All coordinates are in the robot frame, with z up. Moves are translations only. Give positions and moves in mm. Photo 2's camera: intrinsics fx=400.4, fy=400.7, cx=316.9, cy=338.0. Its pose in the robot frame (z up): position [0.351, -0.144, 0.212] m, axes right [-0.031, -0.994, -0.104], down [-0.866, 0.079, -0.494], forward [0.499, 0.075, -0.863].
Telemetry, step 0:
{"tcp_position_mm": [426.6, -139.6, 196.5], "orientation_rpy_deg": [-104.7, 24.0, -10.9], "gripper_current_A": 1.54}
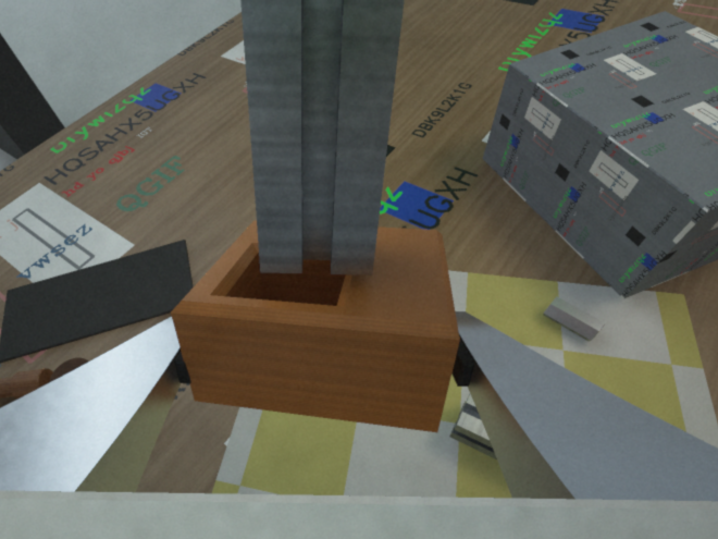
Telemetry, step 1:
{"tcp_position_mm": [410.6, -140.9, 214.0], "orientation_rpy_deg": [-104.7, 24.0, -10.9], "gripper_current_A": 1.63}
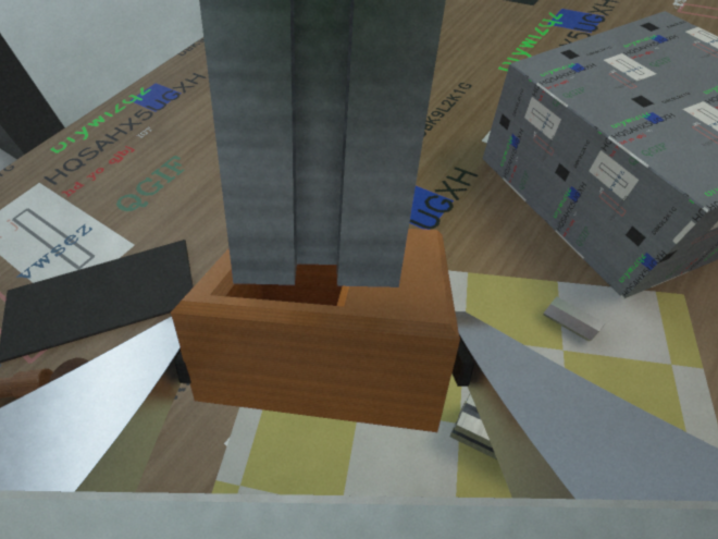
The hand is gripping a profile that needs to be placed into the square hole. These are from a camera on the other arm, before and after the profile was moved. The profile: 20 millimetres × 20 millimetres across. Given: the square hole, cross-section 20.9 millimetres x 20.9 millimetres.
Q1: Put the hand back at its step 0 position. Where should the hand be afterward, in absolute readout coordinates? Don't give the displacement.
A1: [426.6, -139.6, 196.5]
